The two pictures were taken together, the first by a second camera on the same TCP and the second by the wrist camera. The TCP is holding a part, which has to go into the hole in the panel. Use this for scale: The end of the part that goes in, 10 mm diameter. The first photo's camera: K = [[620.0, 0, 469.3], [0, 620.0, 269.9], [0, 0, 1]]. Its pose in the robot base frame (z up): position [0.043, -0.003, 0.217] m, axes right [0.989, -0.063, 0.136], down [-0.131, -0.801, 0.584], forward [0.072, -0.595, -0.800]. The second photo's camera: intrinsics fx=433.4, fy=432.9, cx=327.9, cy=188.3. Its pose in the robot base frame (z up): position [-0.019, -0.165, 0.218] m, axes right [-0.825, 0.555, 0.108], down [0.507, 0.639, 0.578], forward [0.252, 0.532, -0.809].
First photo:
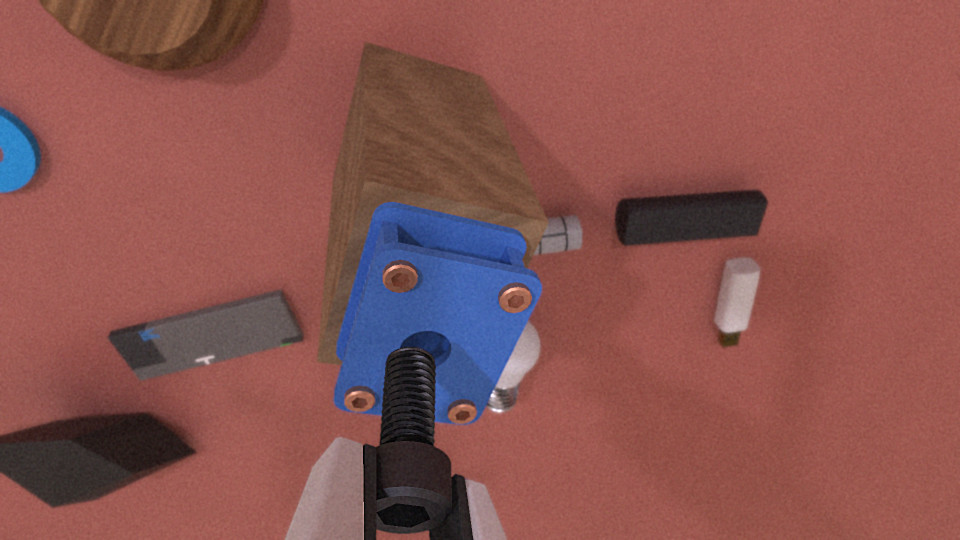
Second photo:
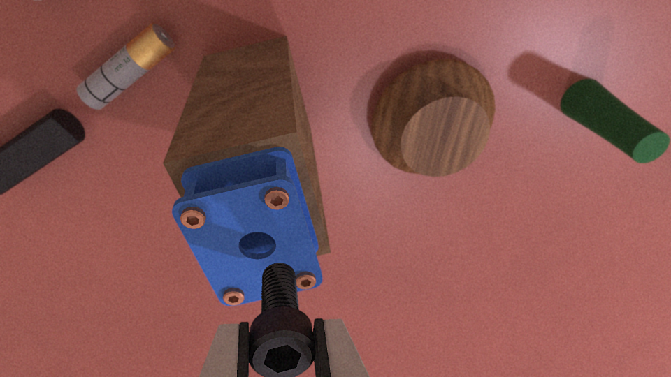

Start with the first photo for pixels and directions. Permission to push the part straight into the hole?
No. Tilt the part's rear end 6 deg right and 7 deg to the near side, pivoting on its leading end. Move the part 3.2 mm right and 6.4 mm to the far side. Then push it straight in.
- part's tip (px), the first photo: (410, 361)
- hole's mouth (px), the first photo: (425, 350)
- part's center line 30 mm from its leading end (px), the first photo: (404, 508)
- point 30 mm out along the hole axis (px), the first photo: (438, 467)
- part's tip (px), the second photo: (278, 275)
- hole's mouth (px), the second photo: (257, 245)
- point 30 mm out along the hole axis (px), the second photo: (254, 328)
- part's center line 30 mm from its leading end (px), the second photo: (282, 355)
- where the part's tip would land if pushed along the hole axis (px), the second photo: (278, 253)
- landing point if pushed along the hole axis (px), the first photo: (408, 329)

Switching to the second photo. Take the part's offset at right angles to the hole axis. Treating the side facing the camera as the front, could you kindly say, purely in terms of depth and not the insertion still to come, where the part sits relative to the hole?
Behind it
